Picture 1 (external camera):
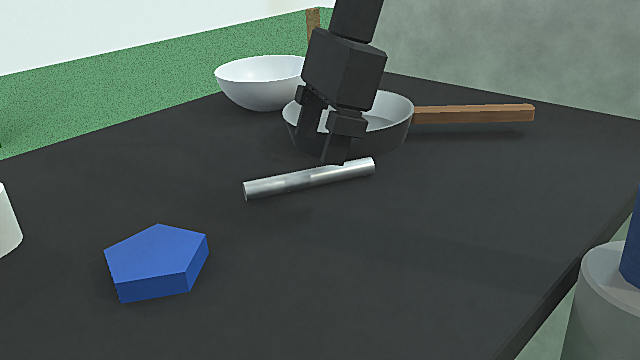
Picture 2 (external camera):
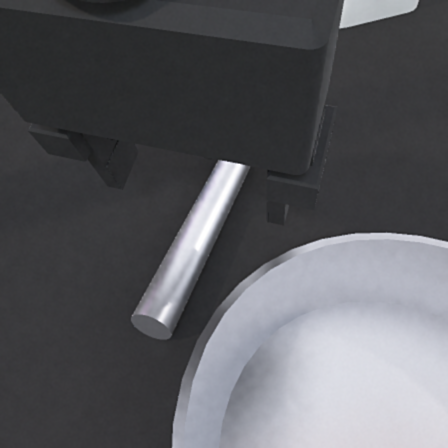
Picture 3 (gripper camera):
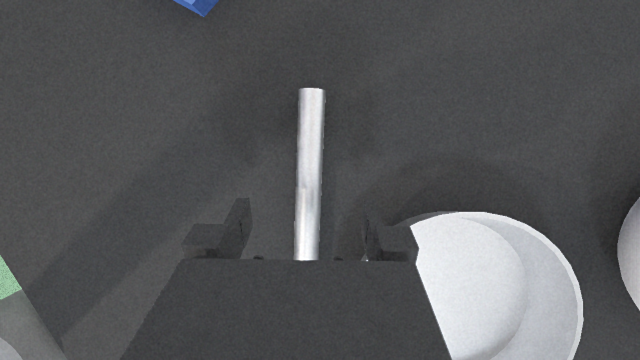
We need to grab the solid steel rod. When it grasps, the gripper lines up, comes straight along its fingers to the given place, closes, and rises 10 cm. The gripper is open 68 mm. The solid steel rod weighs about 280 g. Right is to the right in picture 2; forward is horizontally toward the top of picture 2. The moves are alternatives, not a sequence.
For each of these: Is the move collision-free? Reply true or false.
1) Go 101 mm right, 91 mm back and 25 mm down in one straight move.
false
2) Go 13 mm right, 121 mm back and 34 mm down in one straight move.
false
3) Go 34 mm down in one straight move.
false
